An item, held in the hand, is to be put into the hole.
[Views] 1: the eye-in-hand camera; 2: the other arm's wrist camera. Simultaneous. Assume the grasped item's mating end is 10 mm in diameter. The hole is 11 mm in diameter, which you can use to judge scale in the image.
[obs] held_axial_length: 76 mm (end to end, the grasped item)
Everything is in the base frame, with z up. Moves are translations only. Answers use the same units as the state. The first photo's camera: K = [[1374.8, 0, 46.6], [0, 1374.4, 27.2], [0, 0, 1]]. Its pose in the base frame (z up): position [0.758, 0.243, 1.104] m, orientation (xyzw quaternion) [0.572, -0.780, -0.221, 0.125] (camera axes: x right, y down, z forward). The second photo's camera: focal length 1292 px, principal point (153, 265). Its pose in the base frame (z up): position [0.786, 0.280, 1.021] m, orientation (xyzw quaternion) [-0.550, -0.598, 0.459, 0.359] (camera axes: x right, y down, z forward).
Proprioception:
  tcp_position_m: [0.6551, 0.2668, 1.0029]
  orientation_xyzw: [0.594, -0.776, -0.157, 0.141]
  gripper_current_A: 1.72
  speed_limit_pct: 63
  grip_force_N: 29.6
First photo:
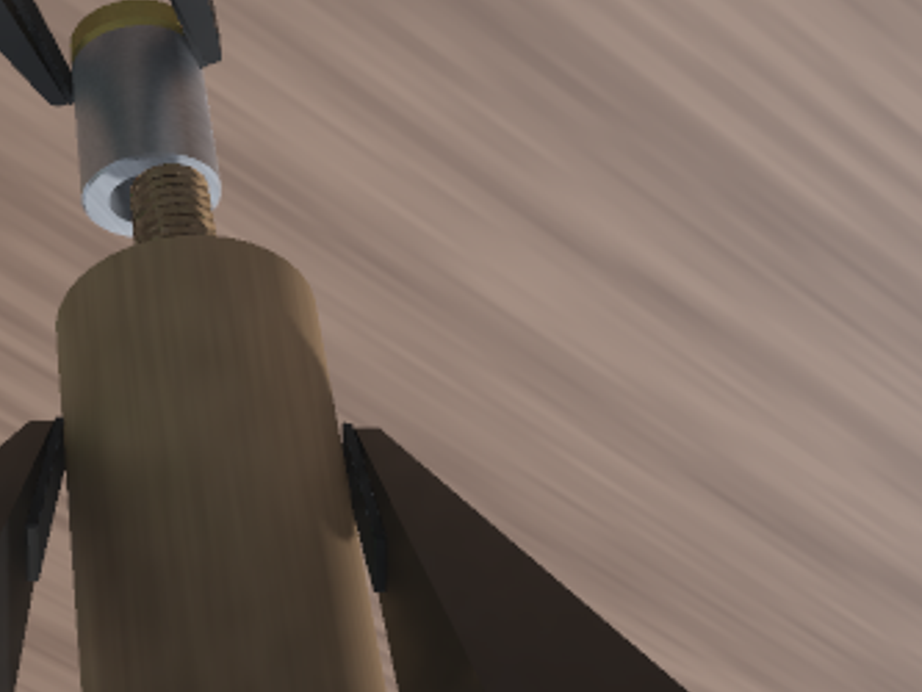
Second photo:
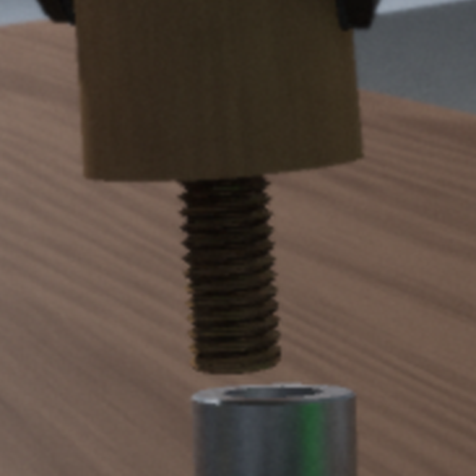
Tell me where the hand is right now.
[0.6551, 0.2668, 1.0029]
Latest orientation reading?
[0.594, -0.776, -0.157, 0.141]
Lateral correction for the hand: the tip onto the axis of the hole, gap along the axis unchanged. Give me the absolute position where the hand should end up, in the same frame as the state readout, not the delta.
[0.6495, 0.2702, 1.0010]
